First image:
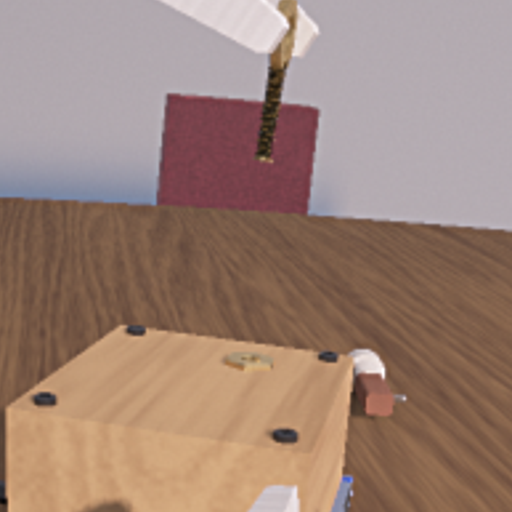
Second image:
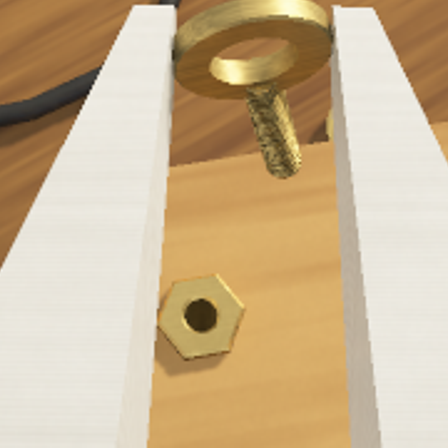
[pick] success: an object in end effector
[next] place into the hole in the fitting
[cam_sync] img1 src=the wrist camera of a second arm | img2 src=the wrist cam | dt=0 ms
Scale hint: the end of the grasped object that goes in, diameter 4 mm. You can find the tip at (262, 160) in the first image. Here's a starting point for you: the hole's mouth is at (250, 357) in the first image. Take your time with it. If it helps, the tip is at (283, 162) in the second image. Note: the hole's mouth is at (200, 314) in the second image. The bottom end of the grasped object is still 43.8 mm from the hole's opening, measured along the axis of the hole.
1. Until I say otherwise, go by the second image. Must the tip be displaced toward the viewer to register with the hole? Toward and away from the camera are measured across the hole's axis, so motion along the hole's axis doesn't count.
Yes

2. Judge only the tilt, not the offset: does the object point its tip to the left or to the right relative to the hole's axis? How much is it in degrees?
7.7° right

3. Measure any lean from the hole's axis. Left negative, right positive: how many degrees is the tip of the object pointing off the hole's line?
7.7°

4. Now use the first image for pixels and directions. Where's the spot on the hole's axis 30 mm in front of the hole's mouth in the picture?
(263, 221)

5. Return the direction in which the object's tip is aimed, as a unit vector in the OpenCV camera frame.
[-0.16, 0.98, 0.12]

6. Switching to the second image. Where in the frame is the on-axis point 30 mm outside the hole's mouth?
(194, 229)

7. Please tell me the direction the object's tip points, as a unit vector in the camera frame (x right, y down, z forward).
[0.13, 0.58, 0.80]

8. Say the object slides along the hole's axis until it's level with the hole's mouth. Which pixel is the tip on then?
(276, 297)

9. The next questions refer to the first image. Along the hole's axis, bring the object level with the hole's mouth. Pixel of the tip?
(242, 370)

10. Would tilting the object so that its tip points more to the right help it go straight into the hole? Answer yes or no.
yes

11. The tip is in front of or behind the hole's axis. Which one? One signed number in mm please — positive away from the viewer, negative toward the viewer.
-10.0

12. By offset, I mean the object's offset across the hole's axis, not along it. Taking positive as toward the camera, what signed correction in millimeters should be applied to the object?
-10.0 mm
